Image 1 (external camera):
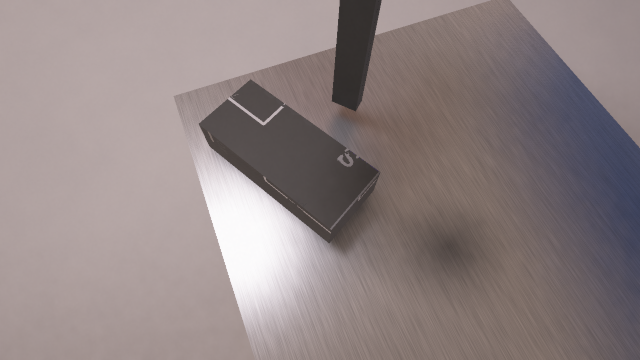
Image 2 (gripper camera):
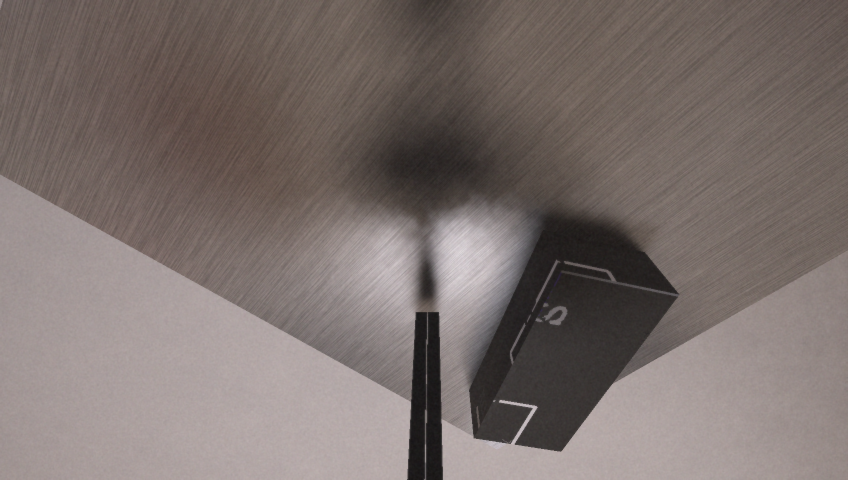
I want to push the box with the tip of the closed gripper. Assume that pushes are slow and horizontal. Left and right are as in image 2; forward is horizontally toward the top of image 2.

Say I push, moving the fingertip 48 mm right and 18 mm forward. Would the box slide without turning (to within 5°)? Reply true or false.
false
